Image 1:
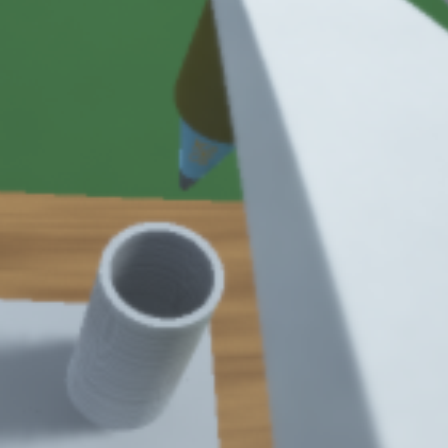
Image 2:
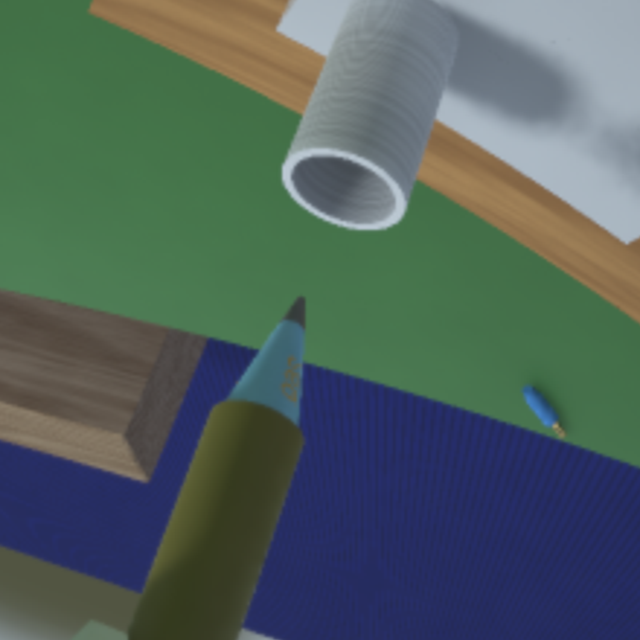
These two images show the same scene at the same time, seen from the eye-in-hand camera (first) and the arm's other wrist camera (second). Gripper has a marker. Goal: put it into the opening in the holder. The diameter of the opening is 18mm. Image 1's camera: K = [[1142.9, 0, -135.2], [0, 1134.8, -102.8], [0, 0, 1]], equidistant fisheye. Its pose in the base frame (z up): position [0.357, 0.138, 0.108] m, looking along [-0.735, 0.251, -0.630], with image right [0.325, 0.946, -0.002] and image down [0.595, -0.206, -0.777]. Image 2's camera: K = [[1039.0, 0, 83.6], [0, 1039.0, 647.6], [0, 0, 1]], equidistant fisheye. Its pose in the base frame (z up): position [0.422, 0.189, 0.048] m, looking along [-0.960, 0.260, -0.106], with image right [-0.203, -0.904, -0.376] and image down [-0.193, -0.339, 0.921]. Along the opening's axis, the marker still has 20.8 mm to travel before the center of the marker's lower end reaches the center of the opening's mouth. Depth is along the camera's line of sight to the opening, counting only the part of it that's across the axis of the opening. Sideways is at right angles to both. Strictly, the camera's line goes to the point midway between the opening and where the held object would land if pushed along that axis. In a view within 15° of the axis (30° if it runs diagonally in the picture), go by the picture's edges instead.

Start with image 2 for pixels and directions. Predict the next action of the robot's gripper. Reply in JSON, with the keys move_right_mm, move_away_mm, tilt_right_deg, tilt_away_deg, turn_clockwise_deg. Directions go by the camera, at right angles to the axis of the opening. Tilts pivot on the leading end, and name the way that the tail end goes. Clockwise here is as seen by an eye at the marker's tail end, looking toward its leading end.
{"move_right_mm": 0.2, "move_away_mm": -2.9, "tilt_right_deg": -1, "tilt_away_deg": 8, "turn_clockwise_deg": 0}
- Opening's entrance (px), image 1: (162, 273)
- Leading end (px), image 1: (184, 186)
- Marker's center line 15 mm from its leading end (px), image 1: (207, 137)
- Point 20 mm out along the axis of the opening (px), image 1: (187, 204)
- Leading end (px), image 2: (301, 298)
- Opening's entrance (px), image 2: (343, 190)
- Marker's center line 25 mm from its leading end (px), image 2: (257, 426)
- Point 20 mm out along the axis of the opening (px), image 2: (307, 286)
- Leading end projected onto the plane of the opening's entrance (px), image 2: (338, 199)
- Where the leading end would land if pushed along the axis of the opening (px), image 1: (158, 259)
